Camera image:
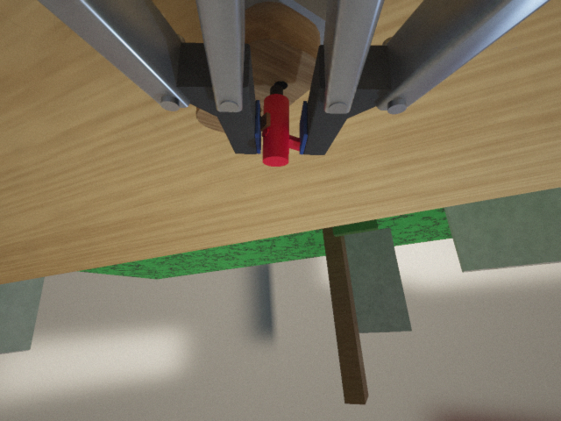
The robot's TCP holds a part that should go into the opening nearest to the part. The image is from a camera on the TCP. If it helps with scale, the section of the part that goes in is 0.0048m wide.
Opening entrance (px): (280, 85)
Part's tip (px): (276, 88)
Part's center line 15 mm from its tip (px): (276, 125)
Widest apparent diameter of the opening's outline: 14 px
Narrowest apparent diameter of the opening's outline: 9 px
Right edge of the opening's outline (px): (287, 85)
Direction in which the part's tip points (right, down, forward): [0.01, -0.98, 0.22]
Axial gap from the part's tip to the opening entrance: 2 mm
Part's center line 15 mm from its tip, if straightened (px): (276, 125)
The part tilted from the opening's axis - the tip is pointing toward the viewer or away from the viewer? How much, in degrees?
0°
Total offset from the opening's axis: 2 mm
